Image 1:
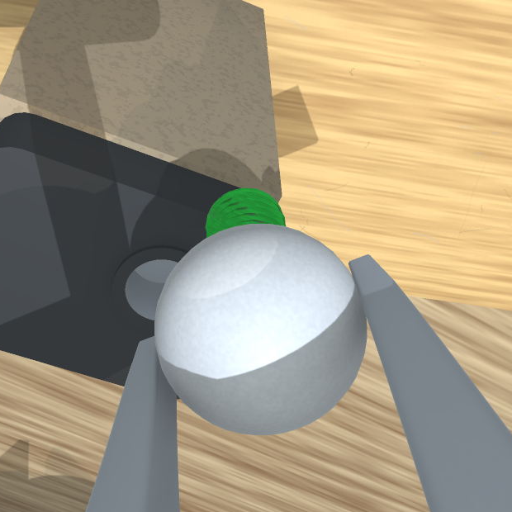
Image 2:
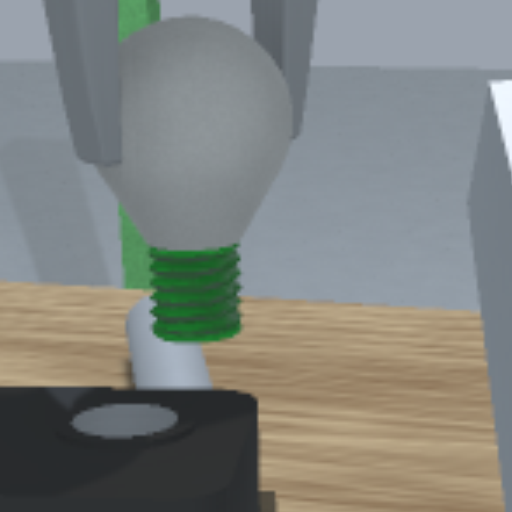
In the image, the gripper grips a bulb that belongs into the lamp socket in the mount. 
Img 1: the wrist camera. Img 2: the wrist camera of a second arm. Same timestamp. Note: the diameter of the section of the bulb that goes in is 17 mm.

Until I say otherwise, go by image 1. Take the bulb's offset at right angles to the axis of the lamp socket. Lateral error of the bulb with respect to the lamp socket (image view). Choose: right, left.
Right

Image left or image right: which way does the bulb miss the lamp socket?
Image right

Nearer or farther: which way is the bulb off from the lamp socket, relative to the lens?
Nearer
